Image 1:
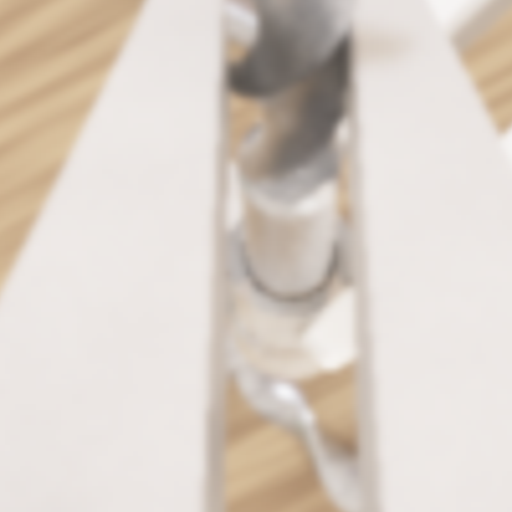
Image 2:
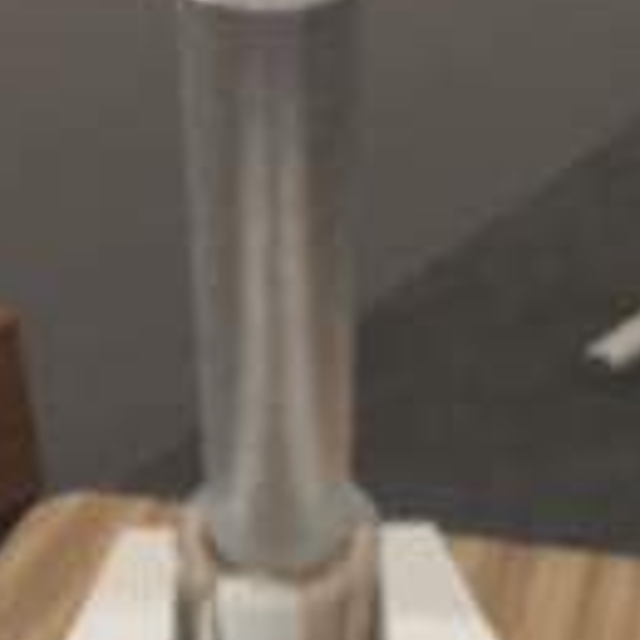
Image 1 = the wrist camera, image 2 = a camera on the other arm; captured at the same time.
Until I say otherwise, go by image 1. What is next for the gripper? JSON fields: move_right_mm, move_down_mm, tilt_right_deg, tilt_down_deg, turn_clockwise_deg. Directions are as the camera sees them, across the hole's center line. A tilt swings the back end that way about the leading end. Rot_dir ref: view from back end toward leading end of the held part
{"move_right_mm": 0.1, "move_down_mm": 0.0, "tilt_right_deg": 0, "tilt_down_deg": 0, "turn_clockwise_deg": 0}
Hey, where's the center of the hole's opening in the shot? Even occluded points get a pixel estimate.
[290, 254]
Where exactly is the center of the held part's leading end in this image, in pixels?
[289, 254]
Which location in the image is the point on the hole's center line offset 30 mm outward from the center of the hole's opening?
[289, 206]
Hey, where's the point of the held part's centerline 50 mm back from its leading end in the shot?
[288, 166]
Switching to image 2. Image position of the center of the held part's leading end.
[278, 530]
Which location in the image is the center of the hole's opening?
[277, 532]
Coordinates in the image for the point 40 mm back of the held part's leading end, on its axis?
[272, 116]
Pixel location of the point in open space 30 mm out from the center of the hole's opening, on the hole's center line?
[273, 242]
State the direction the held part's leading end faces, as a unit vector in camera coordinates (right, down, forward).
[0.02, 0.66, 0.75]
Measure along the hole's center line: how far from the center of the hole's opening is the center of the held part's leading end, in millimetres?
0.2 mm
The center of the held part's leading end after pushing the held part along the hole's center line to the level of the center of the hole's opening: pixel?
[278, 531]
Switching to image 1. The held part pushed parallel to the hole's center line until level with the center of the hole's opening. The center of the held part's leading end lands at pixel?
[289, 254]
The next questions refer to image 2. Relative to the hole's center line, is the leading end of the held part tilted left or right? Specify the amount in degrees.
0°
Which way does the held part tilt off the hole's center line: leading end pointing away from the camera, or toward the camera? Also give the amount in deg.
0°
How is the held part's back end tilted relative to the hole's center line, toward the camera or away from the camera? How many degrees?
0°
